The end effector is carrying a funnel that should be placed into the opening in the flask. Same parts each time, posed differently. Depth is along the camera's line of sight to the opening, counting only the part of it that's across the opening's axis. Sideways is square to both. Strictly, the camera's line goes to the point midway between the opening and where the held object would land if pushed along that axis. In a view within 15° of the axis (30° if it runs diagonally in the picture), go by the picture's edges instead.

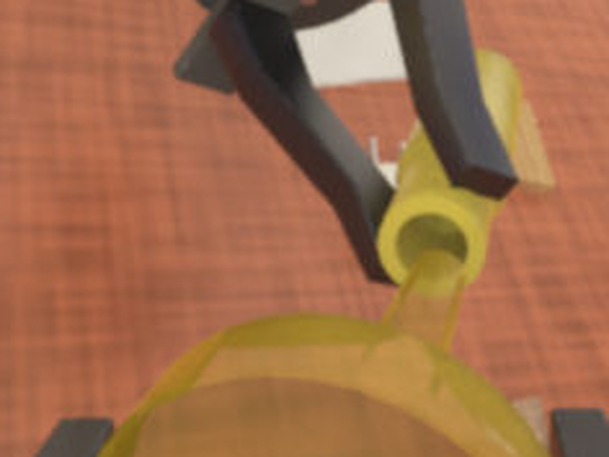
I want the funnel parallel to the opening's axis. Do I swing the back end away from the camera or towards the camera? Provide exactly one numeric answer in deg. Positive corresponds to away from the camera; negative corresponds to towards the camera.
-1

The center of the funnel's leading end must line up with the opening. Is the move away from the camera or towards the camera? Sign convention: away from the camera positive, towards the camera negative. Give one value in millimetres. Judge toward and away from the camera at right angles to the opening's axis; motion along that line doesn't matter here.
-1

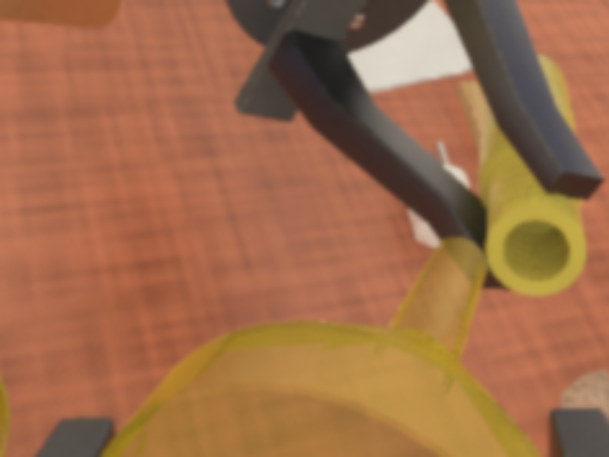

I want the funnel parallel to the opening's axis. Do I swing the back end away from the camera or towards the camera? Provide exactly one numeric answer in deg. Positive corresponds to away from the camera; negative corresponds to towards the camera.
-1

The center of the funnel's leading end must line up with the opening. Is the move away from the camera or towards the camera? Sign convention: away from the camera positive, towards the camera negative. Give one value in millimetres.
9

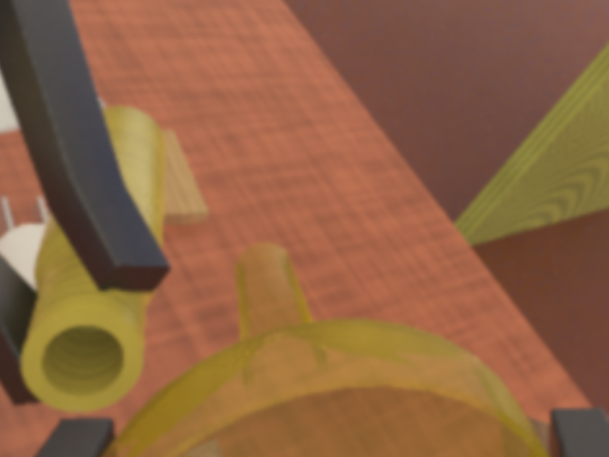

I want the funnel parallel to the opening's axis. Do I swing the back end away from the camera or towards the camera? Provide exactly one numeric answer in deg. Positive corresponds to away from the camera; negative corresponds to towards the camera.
-1

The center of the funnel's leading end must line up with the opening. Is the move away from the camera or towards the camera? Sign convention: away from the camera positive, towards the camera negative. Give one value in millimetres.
14

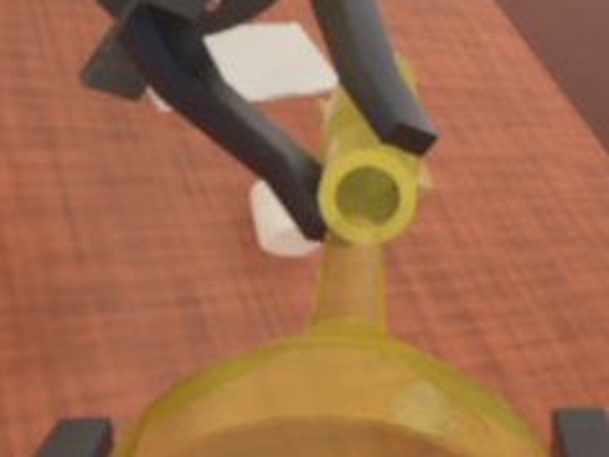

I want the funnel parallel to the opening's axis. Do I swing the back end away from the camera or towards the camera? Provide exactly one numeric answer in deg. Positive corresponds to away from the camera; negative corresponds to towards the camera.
-10

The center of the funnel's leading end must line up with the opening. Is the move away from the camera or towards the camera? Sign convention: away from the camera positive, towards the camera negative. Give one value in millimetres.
1

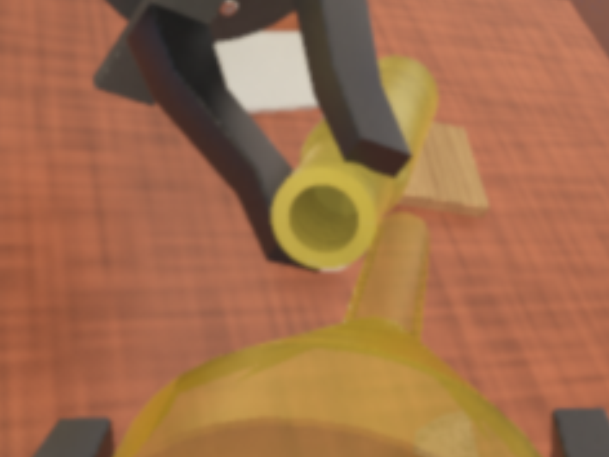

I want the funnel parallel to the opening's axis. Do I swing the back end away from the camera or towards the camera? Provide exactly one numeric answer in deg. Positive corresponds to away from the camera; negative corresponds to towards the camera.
-10

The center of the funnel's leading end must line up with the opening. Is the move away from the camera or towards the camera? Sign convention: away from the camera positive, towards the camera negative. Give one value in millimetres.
7

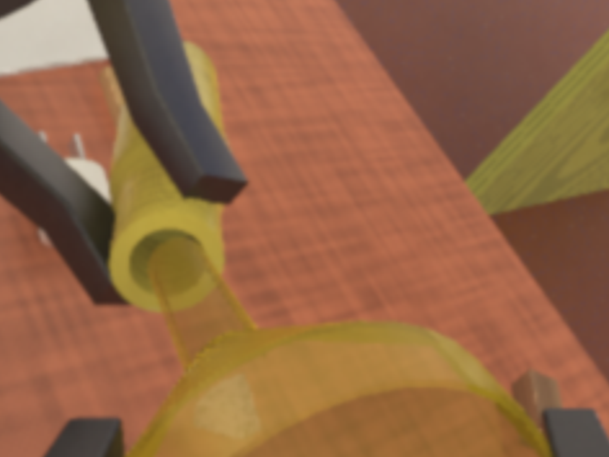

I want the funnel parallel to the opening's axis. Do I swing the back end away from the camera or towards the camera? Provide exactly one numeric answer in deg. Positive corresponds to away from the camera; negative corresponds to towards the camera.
-1

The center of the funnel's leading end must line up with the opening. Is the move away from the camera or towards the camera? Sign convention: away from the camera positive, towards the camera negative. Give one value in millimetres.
4

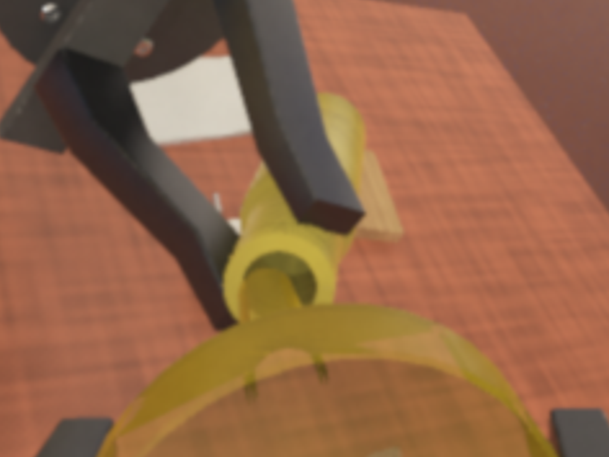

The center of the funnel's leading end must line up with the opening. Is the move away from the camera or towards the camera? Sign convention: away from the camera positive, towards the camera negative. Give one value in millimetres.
-1

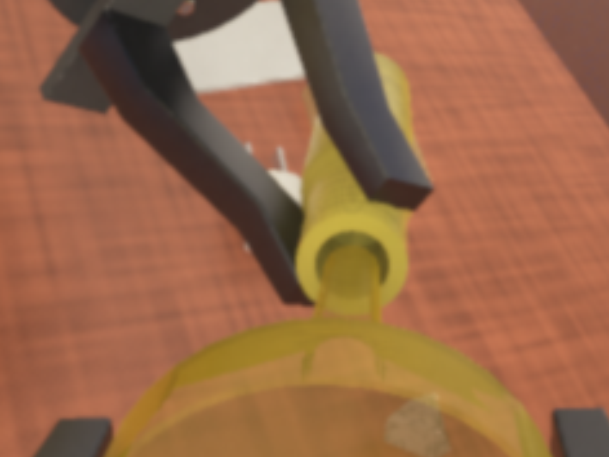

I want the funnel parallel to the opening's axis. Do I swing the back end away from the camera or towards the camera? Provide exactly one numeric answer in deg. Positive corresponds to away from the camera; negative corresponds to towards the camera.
0

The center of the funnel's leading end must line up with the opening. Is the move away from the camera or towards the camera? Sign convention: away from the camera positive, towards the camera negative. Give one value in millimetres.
0
